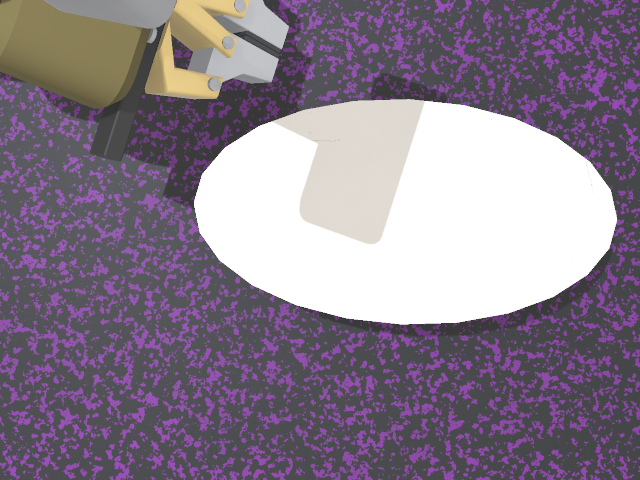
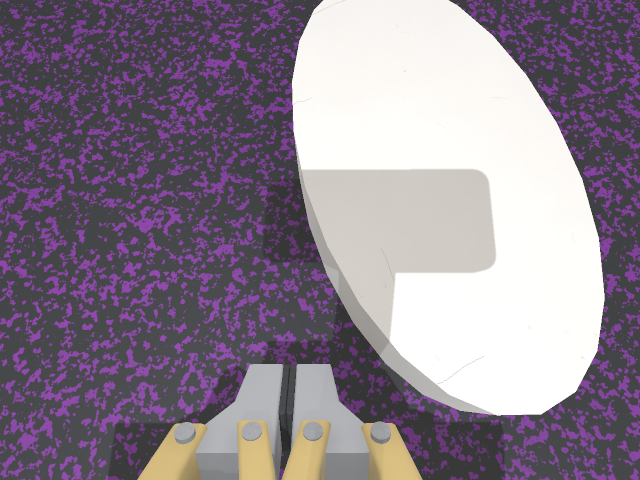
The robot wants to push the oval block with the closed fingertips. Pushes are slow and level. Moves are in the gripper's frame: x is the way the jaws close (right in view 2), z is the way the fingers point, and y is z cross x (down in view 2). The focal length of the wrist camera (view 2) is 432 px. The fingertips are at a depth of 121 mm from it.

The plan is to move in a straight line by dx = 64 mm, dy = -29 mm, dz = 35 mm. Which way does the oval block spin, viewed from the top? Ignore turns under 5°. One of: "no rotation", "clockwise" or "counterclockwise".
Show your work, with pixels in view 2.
The push goes from (291, 383) to (498, 230).
In view 2, it goes mostly right.
The center of mass is at (423, 178). Projected to the push's height, it's at (425, 174).
The push's line passes below the center of mass.
Pushing right, below the center of mass, turns it counterclockwise.
Answer: counterclockwise

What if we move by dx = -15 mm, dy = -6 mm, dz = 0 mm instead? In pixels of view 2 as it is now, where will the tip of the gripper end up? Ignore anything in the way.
(234, 367)

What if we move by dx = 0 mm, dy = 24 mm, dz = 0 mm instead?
(295, 436)

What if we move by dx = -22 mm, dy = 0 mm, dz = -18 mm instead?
(198, 441)
